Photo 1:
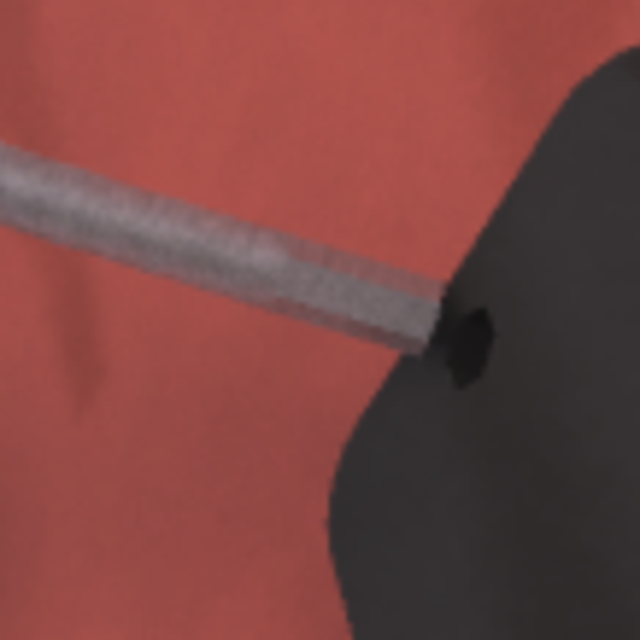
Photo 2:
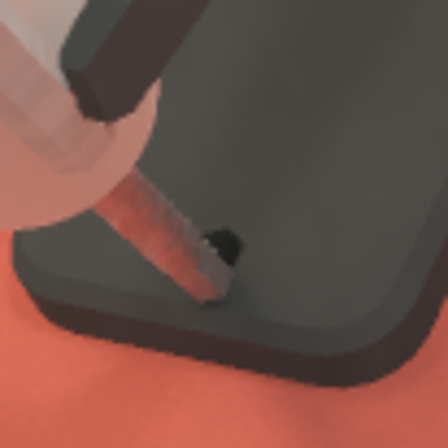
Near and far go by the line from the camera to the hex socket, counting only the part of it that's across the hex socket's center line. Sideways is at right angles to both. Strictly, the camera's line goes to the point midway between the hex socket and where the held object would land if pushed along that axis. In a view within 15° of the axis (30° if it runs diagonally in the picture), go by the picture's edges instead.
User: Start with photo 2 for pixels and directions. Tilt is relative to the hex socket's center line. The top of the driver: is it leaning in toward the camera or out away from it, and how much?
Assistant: In toward the camera, 20 degrees
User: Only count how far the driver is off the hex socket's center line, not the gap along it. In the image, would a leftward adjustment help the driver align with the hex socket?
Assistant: No
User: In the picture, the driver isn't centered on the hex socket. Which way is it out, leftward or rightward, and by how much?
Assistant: Leftward, 1.8 mm
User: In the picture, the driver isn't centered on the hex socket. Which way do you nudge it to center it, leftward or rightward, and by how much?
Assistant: Rightward, 1.8 mm
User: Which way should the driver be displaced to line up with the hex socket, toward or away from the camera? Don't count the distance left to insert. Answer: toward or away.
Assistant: away
